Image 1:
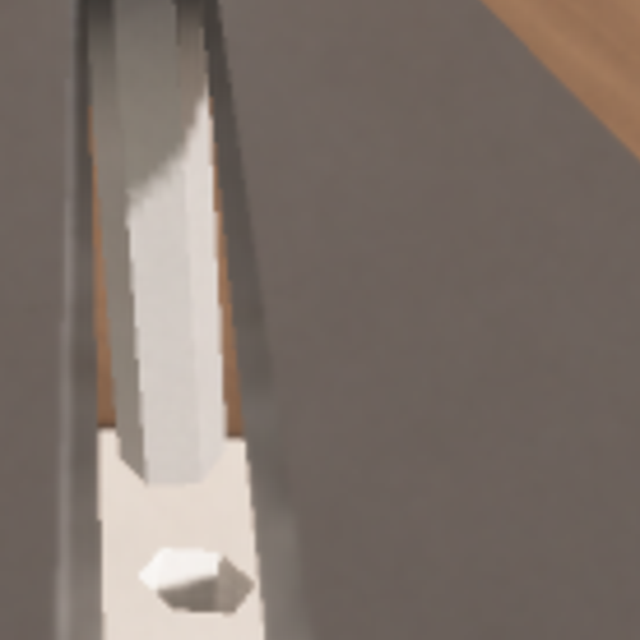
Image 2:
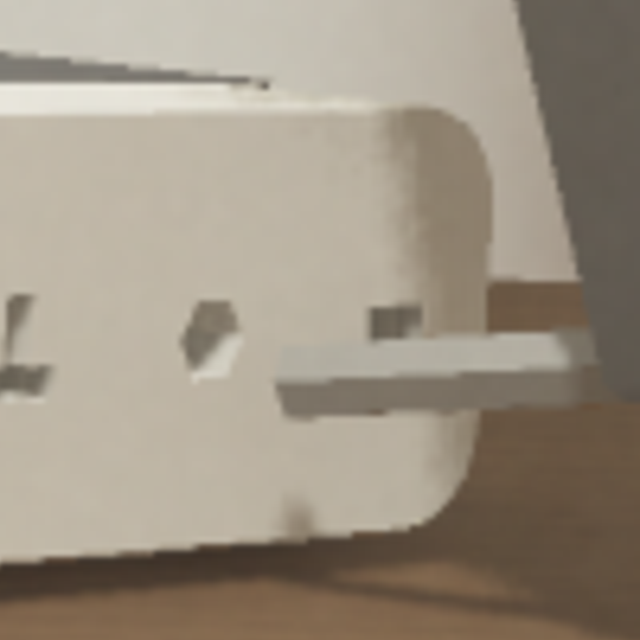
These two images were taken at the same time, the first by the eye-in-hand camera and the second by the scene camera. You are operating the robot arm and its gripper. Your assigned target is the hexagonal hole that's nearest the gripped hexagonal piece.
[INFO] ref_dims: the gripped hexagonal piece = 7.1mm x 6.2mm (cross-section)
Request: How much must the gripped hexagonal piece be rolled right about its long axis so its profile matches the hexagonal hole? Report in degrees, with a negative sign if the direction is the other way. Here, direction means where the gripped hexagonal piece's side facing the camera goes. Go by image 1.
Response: 3
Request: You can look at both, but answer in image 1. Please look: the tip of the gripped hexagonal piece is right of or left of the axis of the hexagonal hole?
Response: left
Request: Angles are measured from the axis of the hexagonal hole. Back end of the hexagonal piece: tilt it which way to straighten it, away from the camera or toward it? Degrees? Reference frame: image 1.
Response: Away from the camera, 11°
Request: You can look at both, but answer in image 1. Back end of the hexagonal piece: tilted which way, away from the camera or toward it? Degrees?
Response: Toward the camera, 11°
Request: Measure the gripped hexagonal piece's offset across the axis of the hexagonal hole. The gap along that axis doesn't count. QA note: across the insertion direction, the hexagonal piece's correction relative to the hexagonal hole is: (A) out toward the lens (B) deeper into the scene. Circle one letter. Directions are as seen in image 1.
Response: A
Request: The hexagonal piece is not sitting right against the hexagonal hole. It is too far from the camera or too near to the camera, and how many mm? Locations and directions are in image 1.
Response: Too far from the camera, by 2.4 mm.
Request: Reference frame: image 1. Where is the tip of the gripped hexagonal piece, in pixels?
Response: (172, 453)
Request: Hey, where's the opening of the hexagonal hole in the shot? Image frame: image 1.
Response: (197, 580)
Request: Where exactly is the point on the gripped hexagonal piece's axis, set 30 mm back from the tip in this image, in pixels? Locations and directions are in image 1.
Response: (148, 67)
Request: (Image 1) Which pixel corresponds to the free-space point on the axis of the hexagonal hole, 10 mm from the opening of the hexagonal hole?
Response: (218, 448)
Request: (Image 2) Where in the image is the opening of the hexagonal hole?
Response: (212, 339)
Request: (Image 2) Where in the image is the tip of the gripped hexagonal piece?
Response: (294, 382)
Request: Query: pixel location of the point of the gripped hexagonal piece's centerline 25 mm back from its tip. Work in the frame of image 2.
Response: (555, 369)
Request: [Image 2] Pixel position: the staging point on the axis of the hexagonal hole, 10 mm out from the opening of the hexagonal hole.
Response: (297, 352)
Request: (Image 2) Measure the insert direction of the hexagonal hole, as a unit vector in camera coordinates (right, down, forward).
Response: [-0.62, -0.13, 0.77]
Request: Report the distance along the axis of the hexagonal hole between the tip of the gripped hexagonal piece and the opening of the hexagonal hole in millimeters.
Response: 7.7 mm
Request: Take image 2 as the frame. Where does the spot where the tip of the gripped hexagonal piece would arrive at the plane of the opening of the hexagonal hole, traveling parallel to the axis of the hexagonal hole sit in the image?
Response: (229, 371)
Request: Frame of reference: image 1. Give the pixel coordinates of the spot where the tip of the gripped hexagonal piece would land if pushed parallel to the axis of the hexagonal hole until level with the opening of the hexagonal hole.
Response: (156, 552)
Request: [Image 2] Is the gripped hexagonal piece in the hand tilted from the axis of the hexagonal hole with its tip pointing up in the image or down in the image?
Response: down
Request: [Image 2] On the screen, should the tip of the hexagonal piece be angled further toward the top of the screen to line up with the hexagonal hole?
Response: Yes
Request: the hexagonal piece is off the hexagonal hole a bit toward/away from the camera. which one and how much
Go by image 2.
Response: away, 2.8 mm
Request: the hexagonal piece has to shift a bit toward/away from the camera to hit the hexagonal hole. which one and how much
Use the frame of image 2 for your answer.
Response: toward, 2.8 mm
